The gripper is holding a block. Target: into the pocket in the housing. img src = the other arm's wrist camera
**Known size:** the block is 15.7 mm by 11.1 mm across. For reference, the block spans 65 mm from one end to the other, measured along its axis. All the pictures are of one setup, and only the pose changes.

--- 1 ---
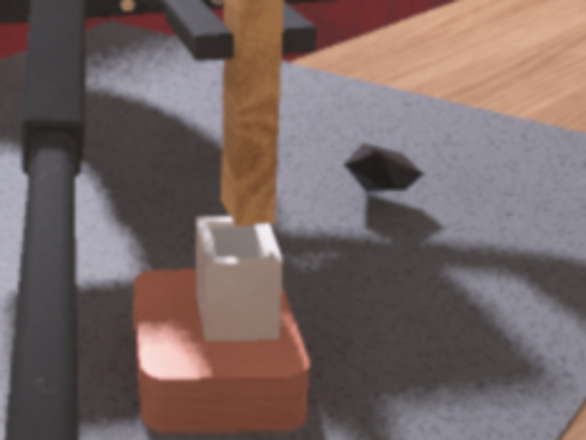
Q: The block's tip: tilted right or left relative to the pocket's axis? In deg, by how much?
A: 0.0°
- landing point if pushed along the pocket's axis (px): (246, 245)

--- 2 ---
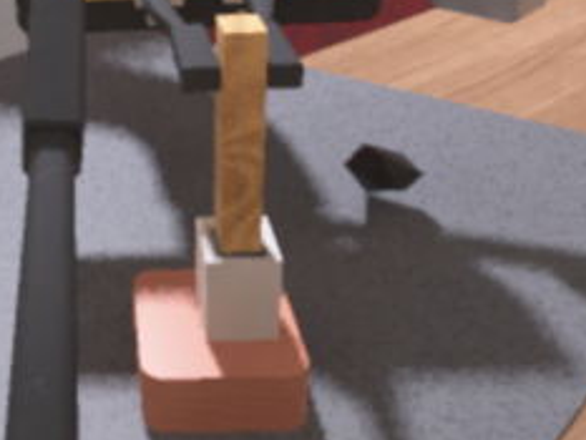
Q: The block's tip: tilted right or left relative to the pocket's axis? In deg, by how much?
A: 0.0°
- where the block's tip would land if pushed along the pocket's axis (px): (237, 238)

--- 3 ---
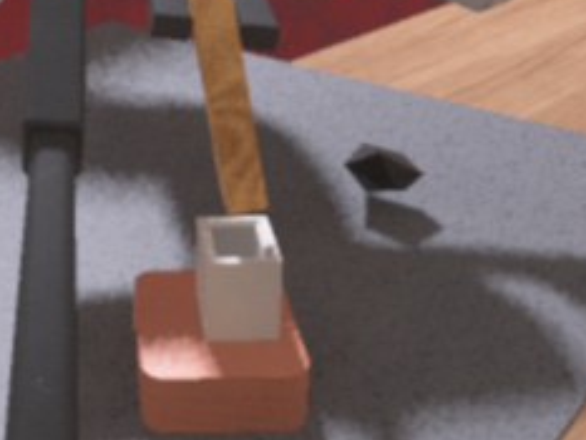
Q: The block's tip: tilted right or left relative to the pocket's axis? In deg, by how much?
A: right, 10.1°
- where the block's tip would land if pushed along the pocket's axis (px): (243, 236)

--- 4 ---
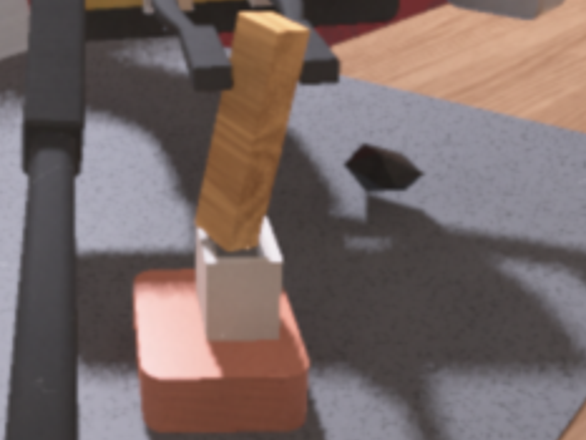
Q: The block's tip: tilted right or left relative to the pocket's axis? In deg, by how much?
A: left, 10.5°
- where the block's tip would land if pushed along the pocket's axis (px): (225, 240)

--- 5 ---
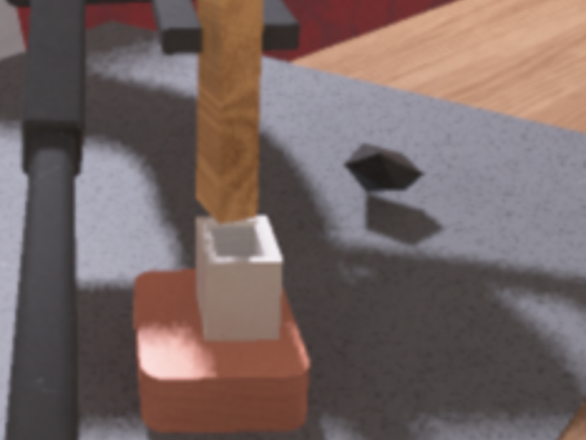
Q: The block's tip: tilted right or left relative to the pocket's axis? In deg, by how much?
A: 0.0°
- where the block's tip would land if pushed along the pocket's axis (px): (225, 248)

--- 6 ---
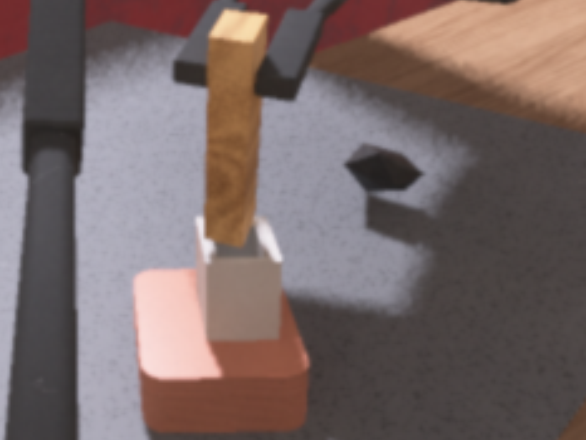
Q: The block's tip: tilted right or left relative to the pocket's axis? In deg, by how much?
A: left, 1.2°
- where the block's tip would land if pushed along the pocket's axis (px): (229, 239)
